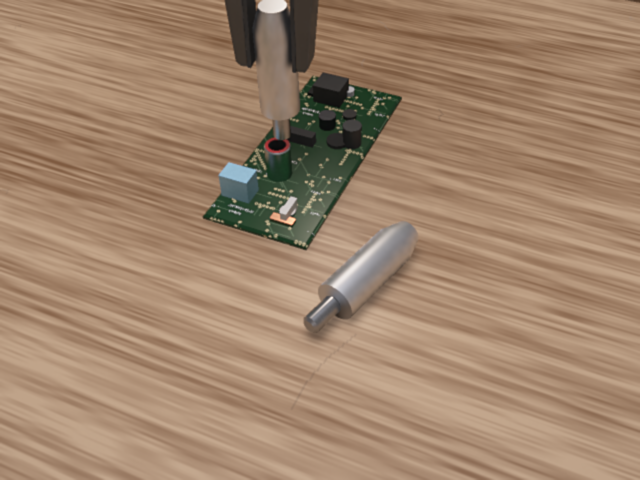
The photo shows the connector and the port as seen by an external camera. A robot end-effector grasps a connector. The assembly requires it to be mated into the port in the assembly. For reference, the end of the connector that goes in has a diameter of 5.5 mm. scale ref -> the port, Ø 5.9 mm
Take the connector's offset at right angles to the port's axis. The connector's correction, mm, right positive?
-2 mm
